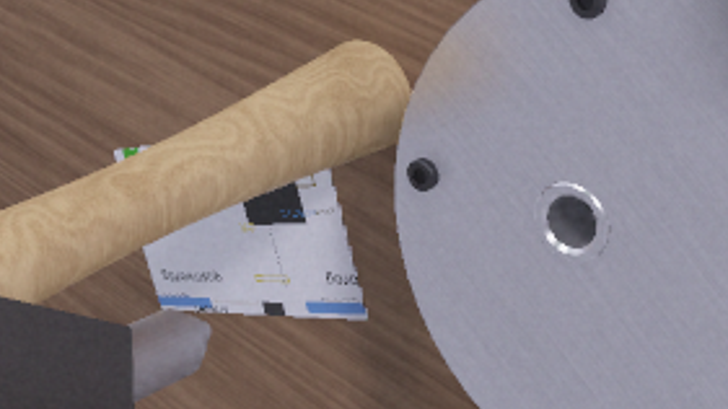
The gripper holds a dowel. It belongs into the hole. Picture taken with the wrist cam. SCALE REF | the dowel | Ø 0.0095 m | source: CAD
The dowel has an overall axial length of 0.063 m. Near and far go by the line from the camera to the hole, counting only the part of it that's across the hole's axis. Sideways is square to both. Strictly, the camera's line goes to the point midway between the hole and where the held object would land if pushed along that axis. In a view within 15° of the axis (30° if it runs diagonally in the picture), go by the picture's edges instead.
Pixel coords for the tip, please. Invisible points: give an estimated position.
(204, 329)
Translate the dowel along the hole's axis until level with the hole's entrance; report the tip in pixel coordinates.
(512, 144)
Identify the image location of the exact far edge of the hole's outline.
(550, 235)
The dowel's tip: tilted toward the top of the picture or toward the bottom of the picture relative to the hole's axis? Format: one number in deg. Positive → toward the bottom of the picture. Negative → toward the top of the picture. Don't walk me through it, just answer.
3.2
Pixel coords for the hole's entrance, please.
(569, 223)
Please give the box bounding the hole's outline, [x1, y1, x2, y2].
[545, 196, 594, 250]
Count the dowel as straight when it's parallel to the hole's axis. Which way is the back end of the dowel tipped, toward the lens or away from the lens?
Toward the lens
